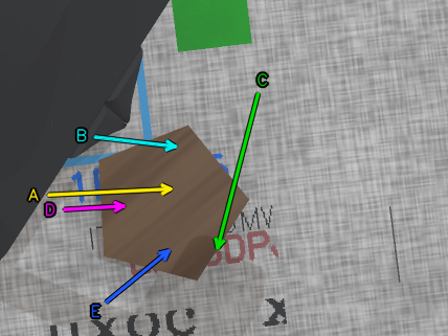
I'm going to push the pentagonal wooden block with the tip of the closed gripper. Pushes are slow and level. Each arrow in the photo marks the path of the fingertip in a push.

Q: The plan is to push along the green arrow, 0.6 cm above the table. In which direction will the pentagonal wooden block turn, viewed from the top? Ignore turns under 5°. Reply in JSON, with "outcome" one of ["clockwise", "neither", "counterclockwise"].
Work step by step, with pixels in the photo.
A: The push goes from (258, 93) to (217, 247).
In the photo, it goes mostly down.
The center of mass is at (168, 203).
The push's line passes right of the center of mass.
Pushing down, right of the center of mass, turns it clockwise.
Answer: {"outcome": "clockwise"}
